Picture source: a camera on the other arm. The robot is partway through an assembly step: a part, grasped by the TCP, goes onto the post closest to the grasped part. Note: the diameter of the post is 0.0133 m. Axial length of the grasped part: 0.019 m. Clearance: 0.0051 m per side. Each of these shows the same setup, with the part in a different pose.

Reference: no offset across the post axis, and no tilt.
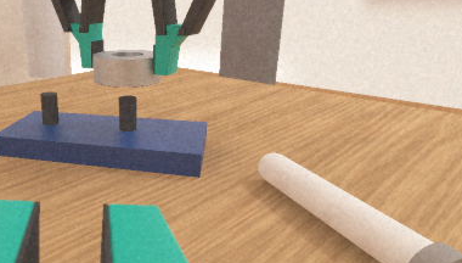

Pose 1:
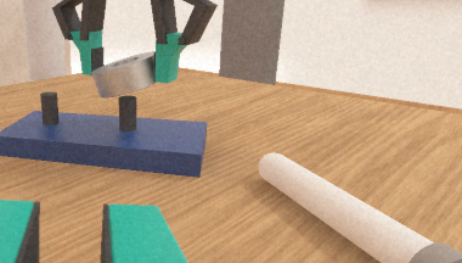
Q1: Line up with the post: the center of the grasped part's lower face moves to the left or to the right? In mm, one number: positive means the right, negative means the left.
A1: -2.6

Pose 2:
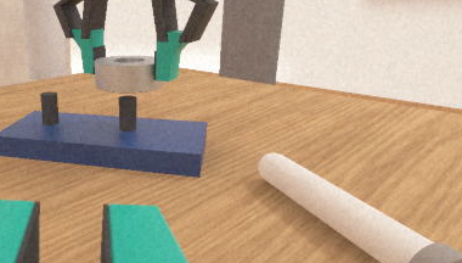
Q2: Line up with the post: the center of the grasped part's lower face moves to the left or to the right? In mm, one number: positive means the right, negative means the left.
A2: -0.9

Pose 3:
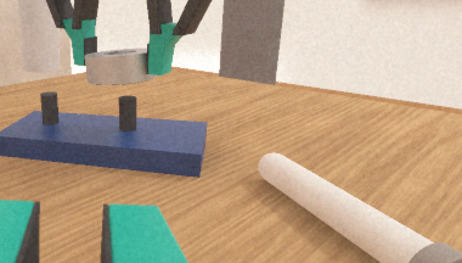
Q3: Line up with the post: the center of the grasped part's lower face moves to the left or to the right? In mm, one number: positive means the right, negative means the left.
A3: 4.2

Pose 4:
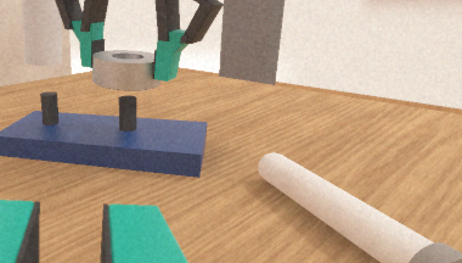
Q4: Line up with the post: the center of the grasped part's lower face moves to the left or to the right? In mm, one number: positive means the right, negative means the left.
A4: 0.8
